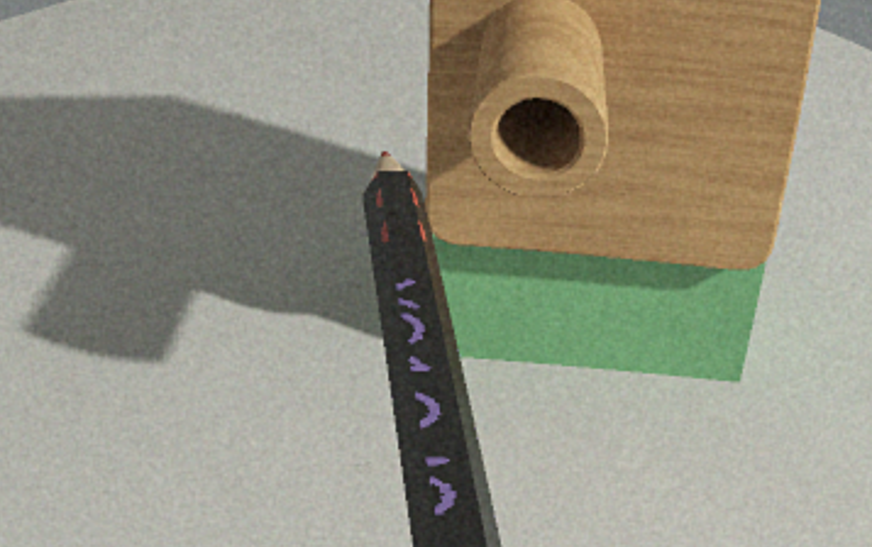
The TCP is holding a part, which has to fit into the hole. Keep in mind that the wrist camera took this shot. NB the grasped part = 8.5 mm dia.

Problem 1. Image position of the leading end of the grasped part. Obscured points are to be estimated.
[384, 153]

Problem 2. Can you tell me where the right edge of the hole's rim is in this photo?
[580, 145]

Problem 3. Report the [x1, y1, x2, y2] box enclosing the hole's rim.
[495, 99, 580, 175]

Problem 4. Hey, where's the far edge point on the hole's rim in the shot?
[530, 174]

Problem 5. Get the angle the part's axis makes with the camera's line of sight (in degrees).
26°

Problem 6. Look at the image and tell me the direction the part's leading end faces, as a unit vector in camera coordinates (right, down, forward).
[-0.08, -0.70, 0.71]

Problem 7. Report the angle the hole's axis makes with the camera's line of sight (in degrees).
25°

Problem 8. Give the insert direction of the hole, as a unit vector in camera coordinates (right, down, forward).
[0.12, -0.71, 0.70]

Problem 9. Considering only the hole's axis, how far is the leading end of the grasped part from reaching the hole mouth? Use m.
0.010 m

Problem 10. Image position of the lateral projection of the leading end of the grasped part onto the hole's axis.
[536, 166]

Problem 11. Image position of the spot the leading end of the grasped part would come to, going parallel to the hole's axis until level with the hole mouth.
[392, 126]

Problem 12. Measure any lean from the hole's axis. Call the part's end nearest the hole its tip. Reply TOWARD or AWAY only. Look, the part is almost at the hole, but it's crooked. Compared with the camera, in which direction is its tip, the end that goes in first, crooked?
AWAY

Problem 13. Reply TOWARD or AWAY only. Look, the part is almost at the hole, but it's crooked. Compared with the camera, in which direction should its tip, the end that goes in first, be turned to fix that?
TOWARD
